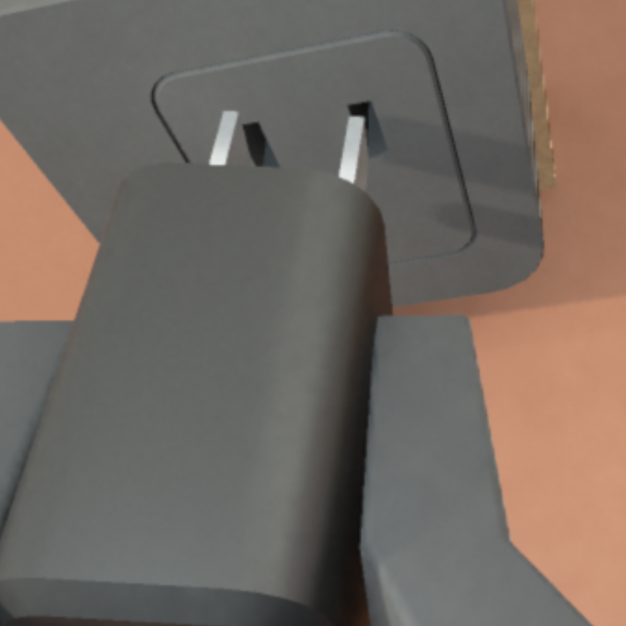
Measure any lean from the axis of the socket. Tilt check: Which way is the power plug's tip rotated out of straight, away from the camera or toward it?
The tip is rotated 1.8° toward the camera.

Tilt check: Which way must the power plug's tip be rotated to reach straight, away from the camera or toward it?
The tip must be rotated 1.8° away from the camera.

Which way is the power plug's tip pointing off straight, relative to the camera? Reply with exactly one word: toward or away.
toward

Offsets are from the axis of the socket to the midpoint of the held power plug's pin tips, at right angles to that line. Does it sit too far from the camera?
No.

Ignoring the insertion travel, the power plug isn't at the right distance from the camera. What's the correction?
Move it farther from the camera.

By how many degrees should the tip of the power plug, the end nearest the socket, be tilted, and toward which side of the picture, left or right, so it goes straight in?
4.3° to the left

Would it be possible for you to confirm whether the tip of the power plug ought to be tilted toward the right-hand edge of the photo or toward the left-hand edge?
It ought to be tilted toward the left-hand edge.

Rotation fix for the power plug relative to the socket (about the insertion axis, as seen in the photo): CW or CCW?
CCW

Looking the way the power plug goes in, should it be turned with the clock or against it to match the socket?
Against it

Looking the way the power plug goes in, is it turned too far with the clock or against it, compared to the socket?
With it

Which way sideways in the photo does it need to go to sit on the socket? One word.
right

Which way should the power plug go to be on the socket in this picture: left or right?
right

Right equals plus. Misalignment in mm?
-2.5 mm
